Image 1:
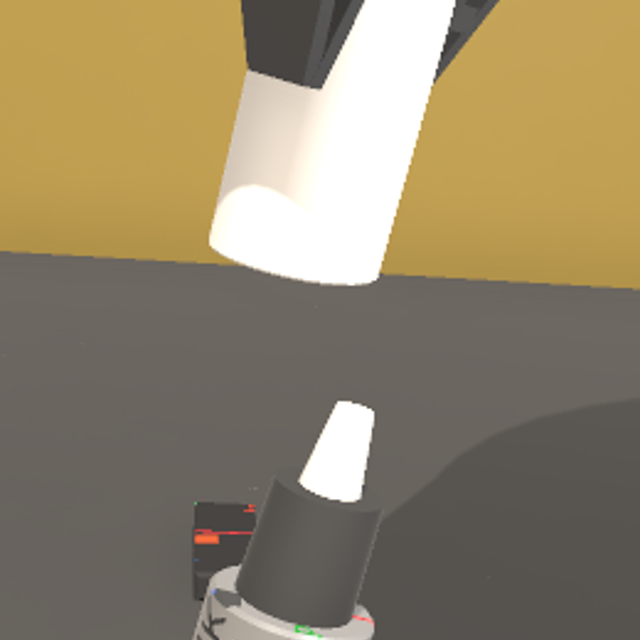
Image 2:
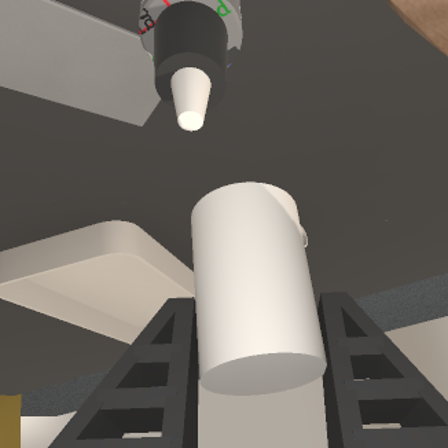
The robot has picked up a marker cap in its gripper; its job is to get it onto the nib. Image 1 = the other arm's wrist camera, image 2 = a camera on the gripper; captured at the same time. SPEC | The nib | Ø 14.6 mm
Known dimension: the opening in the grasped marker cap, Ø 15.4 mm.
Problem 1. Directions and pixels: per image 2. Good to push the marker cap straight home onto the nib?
Not yet. Tilt the marker cap's tail end 2.7° left, pivoting on its leading end. Shift the marker cap 8.7 mm left and 8.3 mm closer to the camera. Then push it straight on.
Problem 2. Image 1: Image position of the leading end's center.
x=292, y=260
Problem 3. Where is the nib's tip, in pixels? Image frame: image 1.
x=355, y=408
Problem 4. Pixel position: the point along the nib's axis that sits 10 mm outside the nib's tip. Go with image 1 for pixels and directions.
x=383, y=322
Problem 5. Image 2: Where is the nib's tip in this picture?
x=190, y=121
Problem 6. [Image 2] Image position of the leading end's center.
x=244, y=216
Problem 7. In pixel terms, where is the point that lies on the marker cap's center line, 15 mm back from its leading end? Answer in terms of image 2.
x=253, y=292
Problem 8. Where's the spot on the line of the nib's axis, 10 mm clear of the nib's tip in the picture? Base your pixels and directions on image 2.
x=190, y=163
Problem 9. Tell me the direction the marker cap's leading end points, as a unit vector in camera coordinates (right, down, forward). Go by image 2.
[-0.12, -0.86, 0.50]
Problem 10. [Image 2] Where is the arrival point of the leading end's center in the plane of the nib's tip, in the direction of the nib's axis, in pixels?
x=240, y=155
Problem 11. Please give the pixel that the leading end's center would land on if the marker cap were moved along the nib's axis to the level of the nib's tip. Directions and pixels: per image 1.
x=254, y=389
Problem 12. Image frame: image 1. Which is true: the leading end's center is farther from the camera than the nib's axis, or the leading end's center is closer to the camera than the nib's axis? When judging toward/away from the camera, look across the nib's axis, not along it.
Closer
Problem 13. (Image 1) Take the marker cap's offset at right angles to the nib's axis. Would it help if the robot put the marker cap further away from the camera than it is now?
Yes
